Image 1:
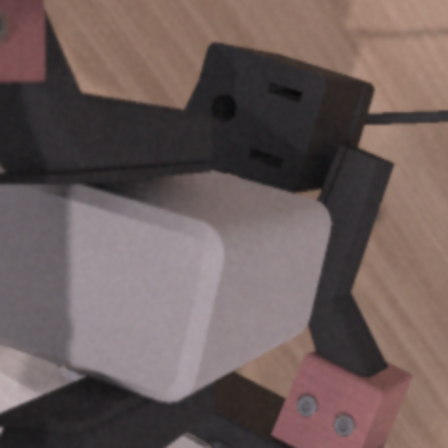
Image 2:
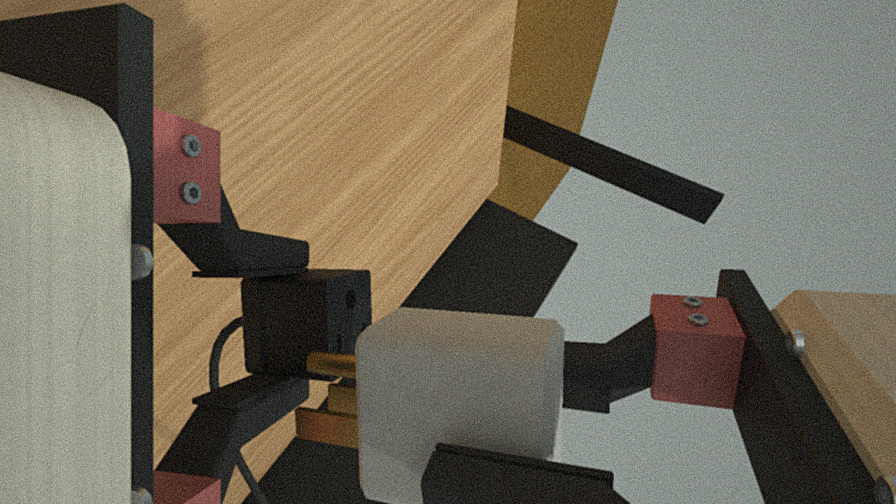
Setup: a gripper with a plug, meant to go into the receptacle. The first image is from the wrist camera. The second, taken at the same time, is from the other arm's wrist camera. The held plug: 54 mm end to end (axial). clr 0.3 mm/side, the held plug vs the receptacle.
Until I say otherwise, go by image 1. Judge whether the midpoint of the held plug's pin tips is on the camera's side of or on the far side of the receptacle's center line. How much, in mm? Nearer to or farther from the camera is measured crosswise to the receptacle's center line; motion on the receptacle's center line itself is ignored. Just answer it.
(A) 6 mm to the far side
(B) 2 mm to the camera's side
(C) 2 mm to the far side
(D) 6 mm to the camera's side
B

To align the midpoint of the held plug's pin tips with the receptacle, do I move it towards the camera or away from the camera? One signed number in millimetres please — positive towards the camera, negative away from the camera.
-2

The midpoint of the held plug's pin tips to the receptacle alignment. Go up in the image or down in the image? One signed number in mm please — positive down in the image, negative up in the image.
-21

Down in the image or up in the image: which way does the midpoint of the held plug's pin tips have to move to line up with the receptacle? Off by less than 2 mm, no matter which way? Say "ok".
Up

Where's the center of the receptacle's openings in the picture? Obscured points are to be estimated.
(251, 117)

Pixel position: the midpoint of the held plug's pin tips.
(271, 232)

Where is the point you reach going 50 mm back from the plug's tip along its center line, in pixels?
(95, 277)

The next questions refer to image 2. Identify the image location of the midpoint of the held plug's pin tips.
(312, 386)

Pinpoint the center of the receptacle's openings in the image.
(351, 321)

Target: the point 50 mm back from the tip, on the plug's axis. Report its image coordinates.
(538, 418)

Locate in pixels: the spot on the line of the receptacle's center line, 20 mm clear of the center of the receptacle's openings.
(423, 326)

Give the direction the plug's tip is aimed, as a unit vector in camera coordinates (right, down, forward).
[-0.95, -0.04, 0.30]

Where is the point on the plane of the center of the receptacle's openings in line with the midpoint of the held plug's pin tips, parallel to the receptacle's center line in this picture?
(311, 386)

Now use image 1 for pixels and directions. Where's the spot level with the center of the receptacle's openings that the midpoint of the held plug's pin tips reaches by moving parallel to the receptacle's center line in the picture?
(272, 231)
